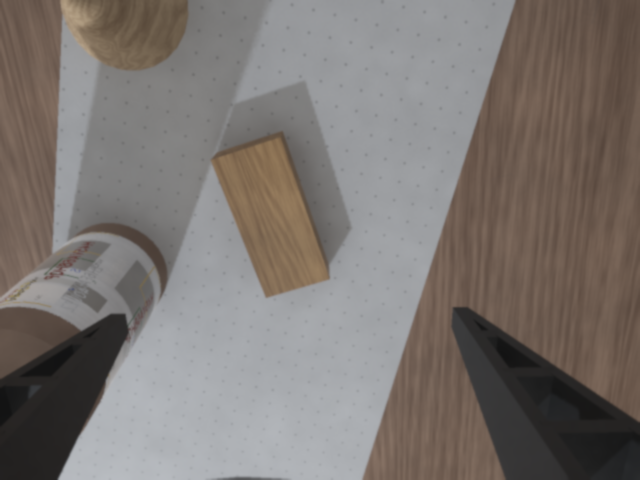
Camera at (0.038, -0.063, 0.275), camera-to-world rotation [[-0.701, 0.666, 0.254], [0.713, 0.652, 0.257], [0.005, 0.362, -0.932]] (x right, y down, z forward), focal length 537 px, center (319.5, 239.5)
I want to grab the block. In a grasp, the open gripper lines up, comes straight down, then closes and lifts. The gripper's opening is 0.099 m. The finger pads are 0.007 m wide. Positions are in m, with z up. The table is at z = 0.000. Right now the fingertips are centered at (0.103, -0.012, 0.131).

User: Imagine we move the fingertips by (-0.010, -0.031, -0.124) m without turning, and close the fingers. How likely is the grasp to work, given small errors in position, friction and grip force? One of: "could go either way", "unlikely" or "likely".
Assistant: could go either way
